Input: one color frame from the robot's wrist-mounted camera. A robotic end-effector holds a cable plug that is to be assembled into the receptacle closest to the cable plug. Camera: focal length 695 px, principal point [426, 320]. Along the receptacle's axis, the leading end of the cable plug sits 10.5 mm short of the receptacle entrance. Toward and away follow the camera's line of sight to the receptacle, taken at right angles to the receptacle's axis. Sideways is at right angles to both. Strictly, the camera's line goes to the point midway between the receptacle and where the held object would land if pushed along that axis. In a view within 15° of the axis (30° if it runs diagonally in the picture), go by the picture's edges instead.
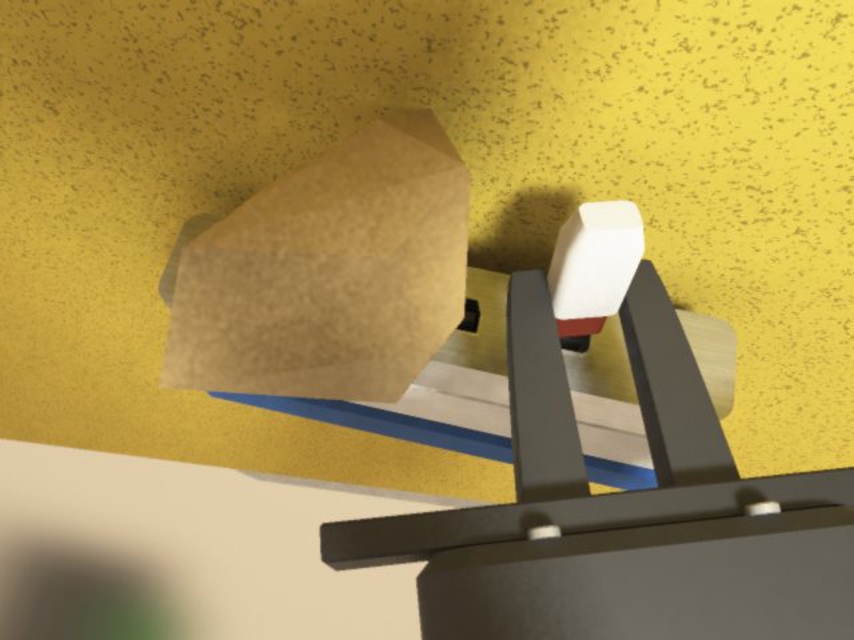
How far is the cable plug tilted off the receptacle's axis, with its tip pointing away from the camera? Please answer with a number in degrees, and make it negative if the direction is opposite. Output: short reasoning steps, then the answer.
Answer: Tip at [571, 324]
30 mm back along its center line: [607, 224]
If it were straight, that would be at [609, 251]
The difference has a component of 26.5 px further from the camera
At about 5.13 px/mm, that's 26.5 / 5.13 = 5.2 mm
Its tail end leans asin(5.2 / 30) = 10° that way, so its tip points nearer to the camera
So: -10

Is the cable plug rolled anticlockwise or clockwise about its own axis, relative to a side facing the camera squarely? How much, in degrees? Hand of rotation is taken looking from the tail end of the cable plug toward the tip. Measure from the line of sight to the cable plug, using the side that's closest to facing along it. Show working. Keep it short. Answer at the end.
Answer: Across its tip, its midline runs from [544, 326] to [599, 322]
Square to the camera, that would run from [544, 314] to [599, 333]
So it's rolled about 29° anticlockwise
So: anticlockwise, 29°

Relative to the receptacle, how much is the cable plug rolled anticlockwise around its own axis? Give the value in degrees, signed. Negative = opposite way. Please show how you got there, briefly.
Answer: Across its tip, its midline runs from [544, 326] to [599, 322]
Matched to the receptacle, that would run from [543, 318] to [600, 329]
So it's rolled about 19° anticlockwise
So: 19
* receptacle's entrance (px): [562, 334]
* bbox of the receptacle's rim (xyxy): [531, 315, 592, 354]
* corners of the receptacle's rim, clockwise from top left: [536, 315], [592, 326], [588, 354], [531, 342]
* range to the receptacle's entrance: 15.5 cm
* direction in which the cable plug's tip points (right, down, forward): [-0.03, 0.57, 0.82]
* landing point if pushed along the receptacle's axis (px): [562, 343]
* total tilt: 11°
